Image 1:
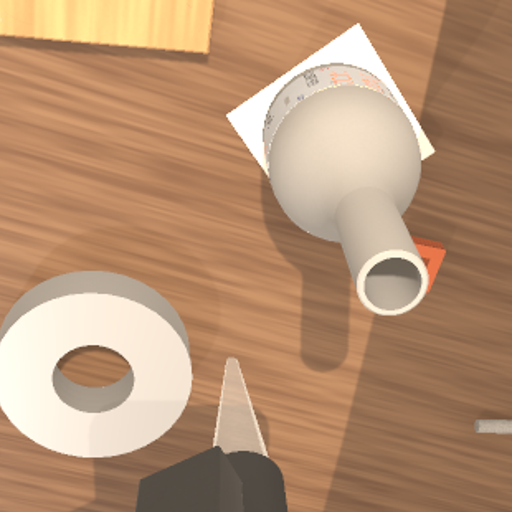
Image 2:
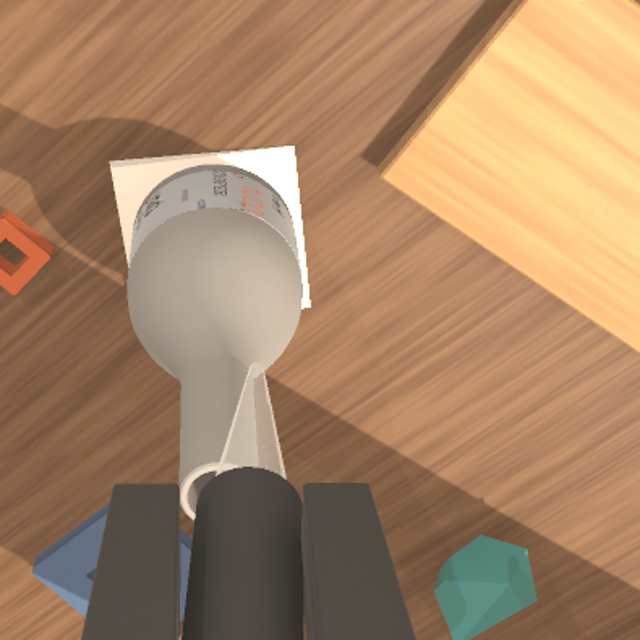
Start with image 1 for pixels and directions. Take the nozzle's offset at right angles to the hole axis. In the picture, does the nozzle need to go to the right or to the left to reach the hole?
It needs to go to the right.
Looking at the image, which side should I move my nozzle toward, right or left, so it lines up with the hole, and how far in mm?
Right, 31.7 mm
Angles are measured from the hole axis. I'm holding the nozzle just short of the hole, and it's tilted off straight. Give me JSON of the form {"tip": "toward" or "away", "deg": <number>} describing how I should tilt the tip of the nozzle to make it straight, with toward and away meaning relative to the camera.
{"tip": "away", "deg": 4}
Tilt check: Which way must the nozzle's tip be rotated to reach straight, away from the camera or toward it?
The tip must be rotated 4° away from the camera.
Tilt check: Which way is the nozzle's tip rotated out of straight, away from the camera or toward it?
The tip is rotated 4° toward the camera.
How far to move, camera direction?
2.3 mm toward the camera.
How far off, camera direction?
2.3 mm too far from the camera.
